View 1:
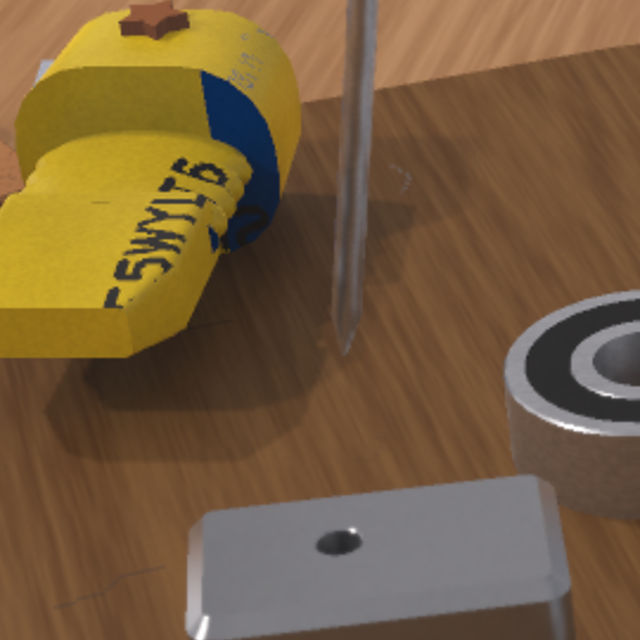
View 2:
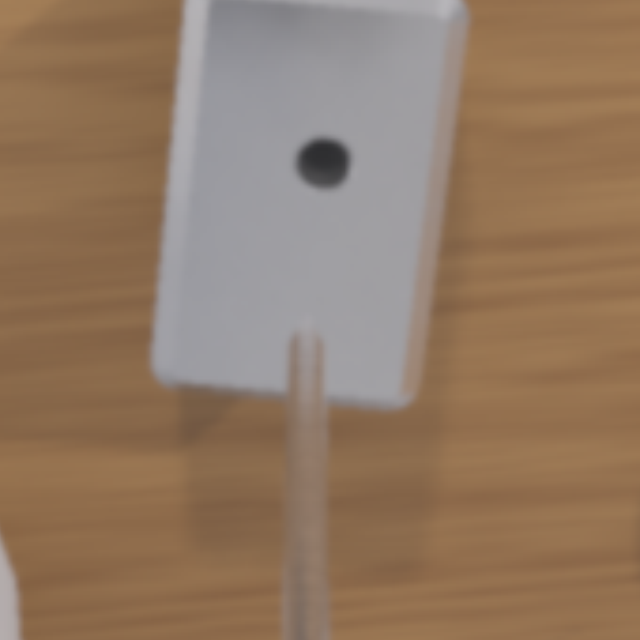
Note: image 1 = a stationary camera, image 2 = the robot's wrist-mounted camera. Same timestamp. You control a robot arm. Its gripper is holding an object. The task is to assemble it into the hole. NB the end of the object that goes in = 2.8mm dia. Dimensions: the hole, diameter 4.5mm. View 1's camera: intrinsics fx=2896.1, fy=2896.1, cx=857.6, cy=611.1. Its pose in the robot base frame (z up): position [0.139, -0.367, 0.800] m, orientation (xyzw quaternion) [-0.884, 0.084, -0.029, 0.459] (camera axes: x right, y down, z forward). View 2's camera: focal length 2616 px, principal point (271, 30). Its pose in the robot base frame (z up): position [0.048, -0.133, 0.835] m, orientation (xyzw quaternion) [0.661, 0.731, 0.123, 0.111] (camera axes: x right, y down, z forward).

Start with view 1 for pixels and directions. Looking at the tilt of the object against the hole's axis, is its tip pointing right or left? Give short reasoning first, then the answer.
Tip at (344, 354)
30 mm back along its center line: (359, 60)
If it were straight, that would be at (300, 62)
The difference has a component of 58.6 px right
At about 11.34 px/mm, that's 58.6 / 11.34 = 5.2 mm
Its back end leans asin(5.2 / 30) = 10° that way, so its tip points left
=> Left
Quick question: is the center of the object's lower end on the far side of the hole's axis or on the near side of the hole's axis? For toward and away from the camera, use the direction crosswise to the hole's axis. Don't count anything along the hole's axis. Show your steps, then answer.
View 1: tip at (344, 354), hole at (339, 541)
View 2: tip at (305, 317), hole at (324, 164)
Let g be the gap along the axis, d the offset away from view 1's camera, and s the offset to the right in view 1
s ≈ 3.1 mm
In view 1 it looks 17.5 mm out along the axis: 0.84 g + 0.54 d = 17.5
In view 2 it looks -1.9 mm across the axis (right is positive): 0.99 d - 0.11 s = -1.9
Solving: g = 21.8 mm, d = -1.6 mm
=> Near side
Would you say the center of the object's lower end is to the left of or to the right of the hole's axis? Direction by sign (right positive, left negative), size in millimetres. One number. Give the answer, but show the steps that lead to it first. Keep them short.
Tip at (344, 354), hole at (339, 541)
Gap along the axis ≈ 21.8 mm
Pushed straight in, it lands at (372, 545)
Its miss has a component of 31.9 px right
Scale that way ≈ 10.19 px/mm
Offset = 31.9 / 10.19 = 3.1 mm
=> 3.1
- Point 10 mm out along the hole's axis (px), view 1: (326, 456)
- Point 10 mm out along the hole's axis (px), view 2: (326, 214)
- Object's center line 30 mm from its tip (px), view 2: (306, 596)
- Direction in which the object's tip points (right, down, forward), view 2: [0.01, -0.49, 0.87]
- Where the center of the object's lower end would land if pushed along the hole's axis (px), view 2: (302, 199)
